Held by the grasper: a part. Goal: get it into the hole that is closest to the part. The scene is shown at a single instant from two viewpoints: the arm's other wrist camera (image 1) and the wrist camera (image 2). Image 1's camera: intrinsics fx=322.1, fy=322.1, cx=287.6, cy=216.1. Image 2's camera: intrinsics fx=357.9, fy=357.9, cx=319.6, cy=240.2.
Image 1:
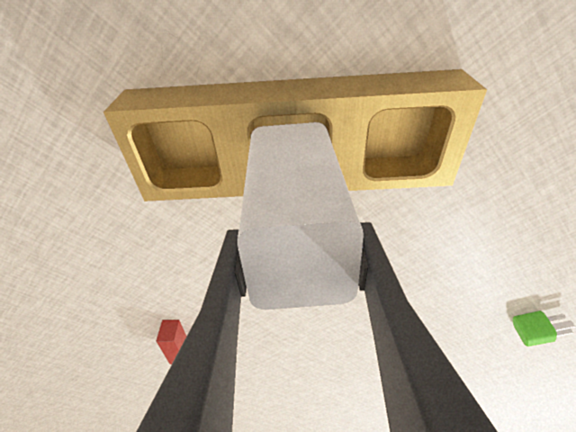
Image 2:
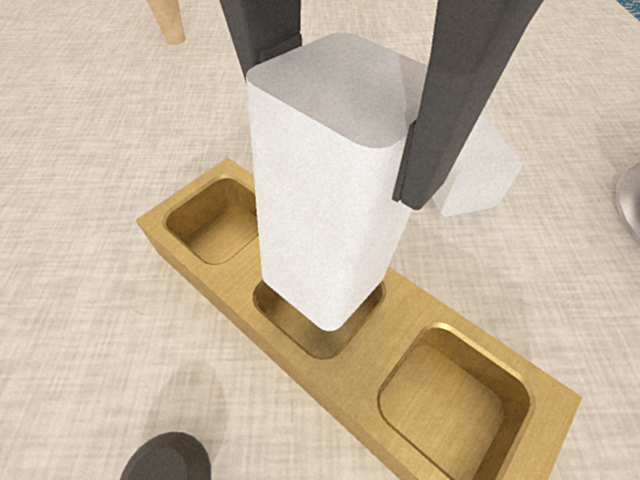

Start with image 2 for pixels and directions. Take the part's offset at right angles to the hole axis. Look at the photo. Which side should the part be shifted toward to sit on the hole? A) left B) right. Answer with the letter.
A
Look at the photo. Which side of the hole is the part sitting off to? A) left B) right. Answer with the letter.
B
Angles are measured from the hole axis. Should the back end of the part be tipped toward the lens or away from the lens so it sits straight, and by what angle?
Toward the lens, 3°
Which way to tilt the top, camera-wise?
Toward the camera.
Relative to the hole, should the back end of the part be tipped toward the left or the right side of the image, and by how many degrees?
Toward the left side, 5 degrees
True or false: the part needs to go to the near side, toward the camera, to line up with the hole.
True
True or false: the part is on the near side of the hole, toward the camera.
False
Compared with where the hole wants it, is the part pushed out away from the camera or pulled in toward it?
Pushed out
